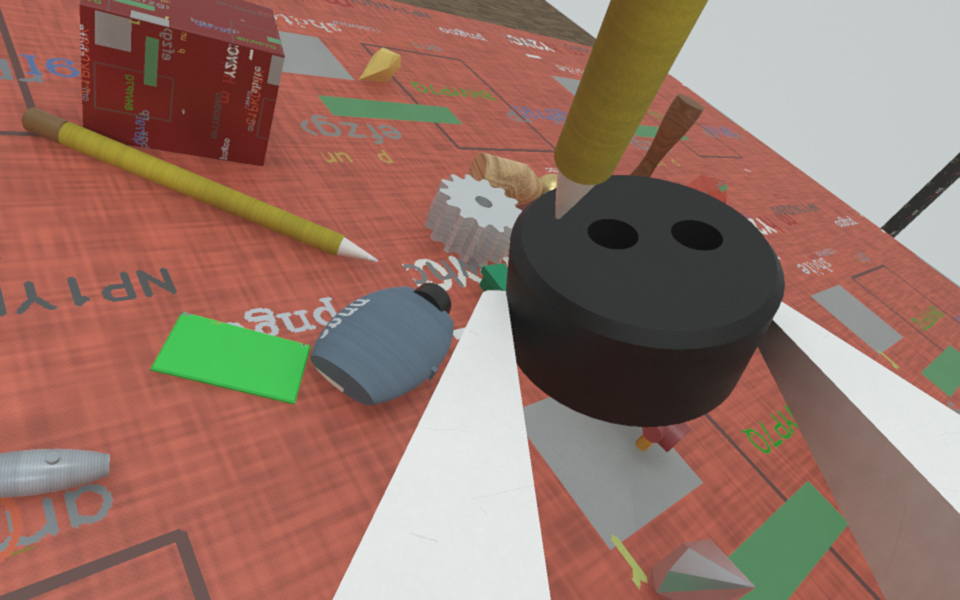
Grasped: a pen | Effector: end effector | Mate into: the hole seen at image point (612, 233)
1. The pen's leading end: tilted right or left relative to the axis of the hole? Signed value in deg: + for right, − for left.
-10
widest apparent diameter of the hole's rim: 52 px
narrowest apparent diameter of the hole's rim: 30 px
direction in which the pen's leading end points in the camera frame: [-0.10, 0.39, 0.92]
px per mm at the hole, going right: 5.1
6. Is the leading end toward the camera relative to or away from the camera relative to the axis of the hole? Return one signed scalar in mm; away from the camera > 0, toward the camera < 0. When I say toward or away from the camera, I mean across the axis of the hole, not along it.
-9.4
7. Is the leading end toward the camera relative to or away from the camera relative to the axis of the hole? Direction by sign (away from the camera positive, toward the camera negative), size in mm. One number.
-9.4
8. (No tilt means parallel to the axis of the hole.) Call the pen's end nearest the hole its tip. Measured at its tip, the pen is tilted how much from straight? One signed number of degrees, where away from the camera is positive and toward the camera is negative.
+21°
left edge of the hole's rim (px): [587, 229]
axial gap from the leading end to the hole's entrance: 8.3 mm
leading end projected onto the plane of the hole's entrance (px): [552, 252]
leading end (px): [557, 216]
